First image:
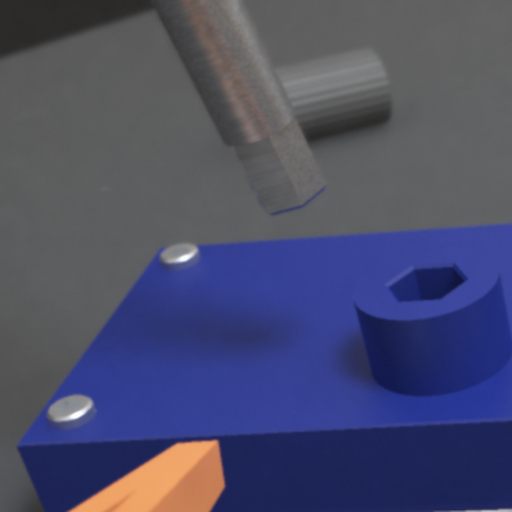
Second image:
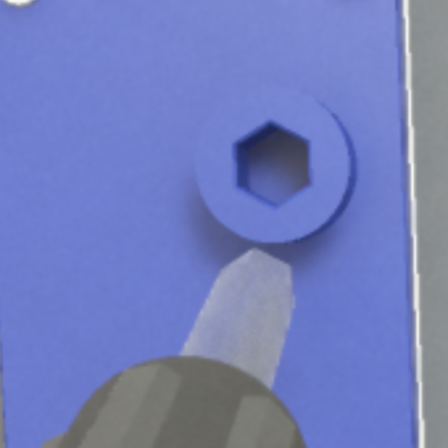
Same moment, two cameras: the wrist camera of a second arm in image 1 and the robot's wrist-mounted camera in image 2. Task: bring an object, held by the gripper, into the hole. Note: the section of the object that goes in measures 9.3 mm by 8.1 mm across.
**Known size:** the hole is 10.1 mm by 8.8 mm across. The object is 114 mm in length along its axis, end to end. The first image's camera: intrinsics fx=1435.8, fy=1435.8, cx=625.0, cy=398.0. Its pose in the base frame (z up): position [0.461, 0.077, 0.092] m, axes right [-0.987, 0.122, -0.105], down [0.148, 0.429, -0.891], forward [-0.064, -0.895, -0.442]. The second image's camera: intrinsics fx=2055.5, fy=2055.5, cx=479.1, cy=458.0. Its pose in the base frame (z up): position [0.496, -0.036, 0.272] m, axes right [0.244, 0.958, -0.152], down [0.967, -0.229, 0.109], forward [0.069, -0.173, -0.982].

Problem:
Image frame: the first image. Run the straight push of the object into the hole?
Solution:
Not yet. Swing the object's back end 11 deg right, pivoting on its tip. Move the object 13.4 mm right and 5.4 mm towards the camera. Then guide it straight in.
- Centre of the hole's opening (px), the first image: (426, 281)
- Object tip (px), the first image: (294, 197)
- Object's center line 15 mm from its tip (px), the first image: (240, 88)
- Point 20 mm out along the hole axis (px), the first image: (393, 135)
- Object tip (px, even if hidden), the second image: (257, 286)
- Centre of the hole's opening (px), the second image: (272, 165)
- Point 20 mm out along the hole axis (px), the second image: (249, 158)
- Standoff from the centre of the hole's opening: 12.6 mm
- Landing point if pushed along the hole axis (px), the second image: (271, 284)
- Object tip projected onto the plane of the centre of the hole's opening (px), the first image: (318, 286)
